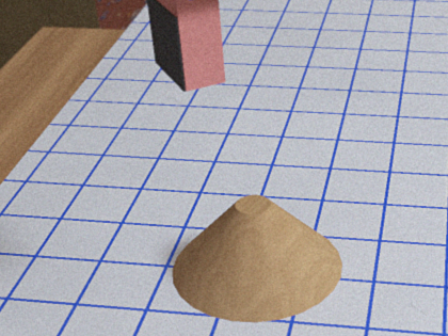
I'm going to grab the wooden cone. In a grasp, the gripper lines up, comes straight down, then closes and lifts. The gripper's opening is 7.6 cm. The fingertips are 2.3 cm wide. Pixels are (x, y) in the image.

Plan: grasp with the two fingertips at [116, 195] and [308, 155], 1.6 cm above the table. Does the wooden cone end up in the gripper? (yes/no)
no
